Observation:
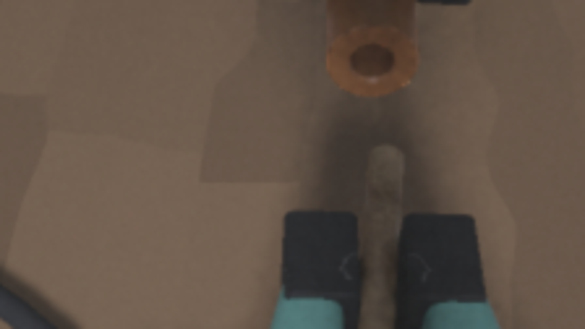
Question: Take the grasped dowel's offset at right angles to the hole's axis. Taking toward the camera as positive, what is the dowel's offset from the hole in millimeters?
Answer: -1 mm
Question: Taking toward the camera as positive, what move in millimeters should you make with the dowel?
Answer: 1 mm
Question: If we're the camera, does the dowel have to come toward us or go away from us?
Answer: toward us
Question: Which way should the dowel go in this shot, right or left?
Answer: It should go left.
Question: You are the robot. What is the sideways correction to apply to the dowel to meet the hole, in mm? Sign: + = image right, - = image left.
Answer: -2 mm
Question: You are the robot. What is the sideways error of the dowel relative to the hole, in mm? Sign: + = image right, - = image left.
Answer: +2 mm
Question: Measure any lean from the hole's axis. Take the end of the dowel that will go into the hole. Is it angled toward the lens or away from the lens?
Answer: Toward the lens
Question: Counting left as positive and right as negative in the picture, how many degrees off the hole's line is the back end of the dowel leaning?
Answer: 5°
